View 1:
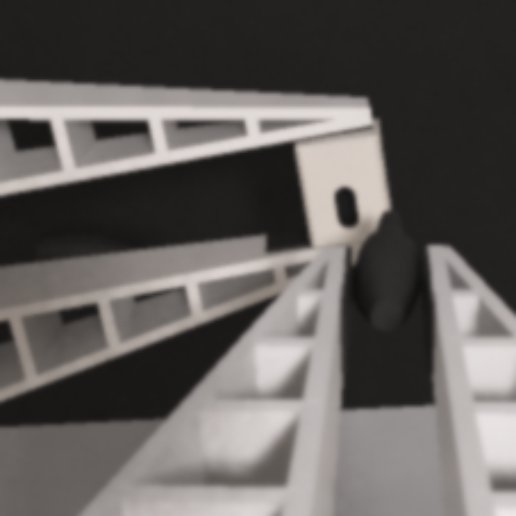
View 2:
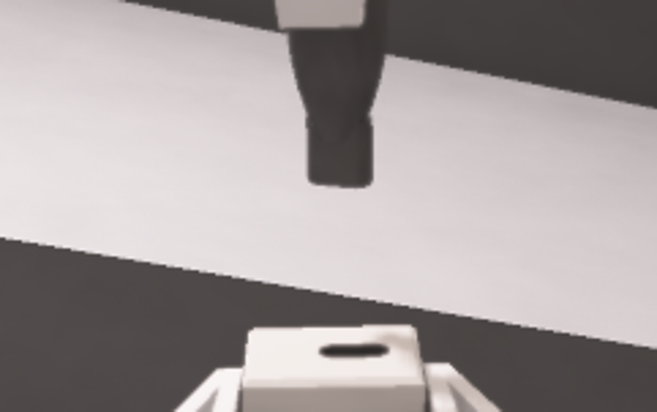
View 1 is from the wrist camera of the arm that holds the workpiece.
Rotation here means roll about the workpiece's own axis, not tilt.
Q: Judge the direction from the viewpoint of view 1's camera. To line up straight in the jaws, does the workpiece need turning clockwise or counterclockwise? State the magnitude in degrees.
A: 17° counterclockwise
